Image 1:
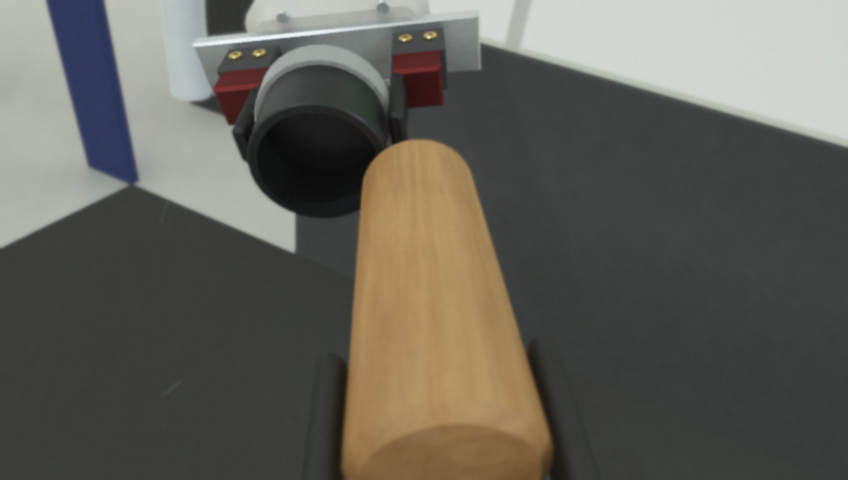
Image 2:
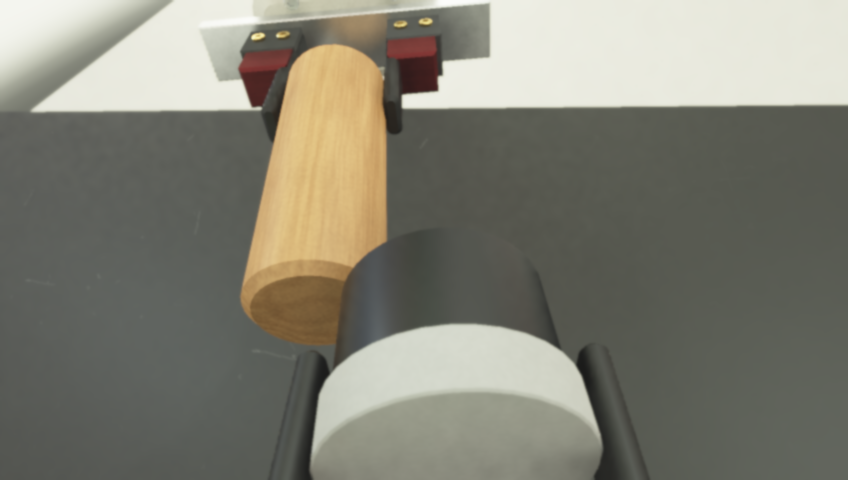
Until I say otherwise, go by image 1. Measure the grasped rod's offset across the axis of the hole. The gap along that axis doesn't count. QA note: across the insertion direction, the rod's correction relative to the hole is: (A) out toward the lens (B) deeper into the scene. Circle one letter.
A

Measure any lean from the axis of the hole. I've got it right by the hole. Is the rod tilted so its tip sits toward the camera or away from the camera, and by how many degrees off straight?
Tip away from the camera, 8°

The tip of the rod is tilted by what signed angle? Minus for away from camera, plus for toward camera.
-8°

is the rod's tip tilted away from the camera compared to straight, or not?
yes

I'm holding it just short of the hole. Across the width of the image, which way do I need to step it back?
To the left.

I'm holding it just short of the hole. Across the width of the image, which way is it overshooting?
To the right.
